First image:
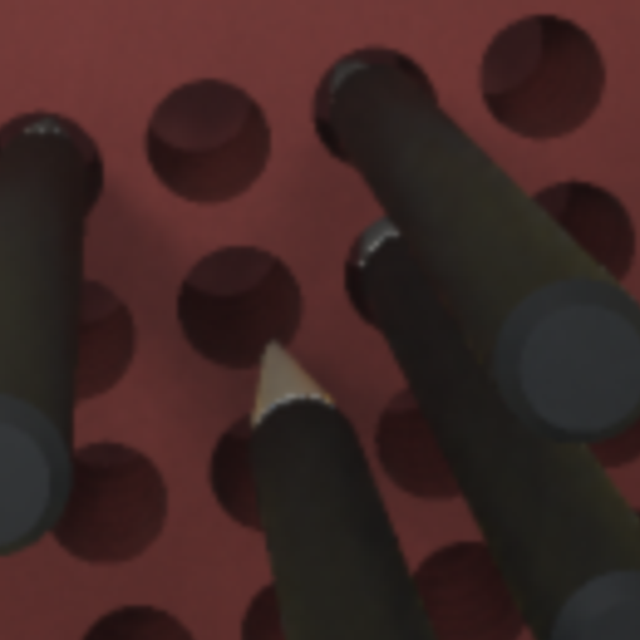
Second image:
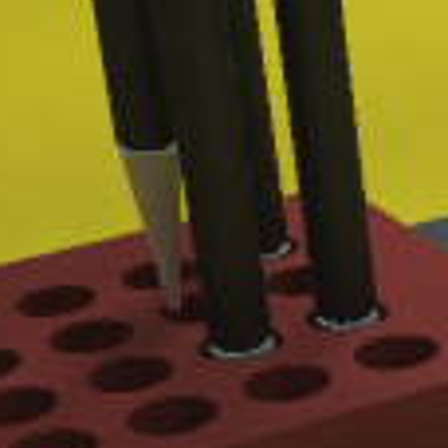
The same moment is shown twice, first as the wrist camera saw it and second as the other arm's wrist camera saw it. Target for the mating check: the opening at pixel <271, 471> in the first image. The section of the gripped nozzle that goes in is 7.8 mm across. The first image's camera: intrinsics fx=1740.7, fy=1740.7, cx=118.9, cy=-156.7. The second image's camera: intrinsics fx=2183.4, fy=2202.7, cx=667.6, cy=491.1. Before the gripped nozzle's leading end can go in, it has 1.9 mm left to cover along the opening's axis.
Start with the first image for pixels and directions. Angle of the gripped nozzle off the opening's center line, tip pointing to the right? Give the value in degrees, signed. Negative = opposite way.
0

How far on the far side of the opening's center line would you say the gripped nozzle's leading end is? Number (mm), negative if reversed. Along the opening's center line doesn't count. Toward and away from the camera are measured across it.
-11

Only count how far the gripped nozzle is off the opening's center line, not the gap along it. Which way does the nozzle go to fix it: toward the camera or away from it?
Away from the camera, 11 mm.

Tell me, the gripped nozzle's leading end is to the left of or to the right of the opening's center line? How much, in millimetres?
3 mm right

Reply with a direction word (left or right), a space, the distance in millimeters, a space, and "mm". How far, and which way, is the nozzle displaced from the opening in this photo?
right 3 mm
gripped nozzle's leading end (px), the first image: (274,351)
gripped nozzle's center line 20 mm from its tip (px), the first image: (300,439)
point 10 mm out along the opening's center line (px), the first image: (283,520)
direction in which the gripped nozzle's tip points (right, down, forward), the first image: [-0.01, -0.03, 1.00]
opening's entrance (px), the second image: (91,336)
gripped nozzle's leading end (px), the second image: (175,306)
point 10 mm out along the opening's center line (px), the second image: (77,262)
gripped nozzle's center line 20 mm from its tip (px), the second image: (151,157)
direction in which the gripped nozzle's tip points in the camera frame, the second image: [0.04, 0.88, 0.46]
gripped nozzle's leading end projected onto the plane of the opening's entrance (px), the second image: (177,320)
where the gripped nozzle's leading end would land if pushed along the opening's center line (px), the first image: (272,344)

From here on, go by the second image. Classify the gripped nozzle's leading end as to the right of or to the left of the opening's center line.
right
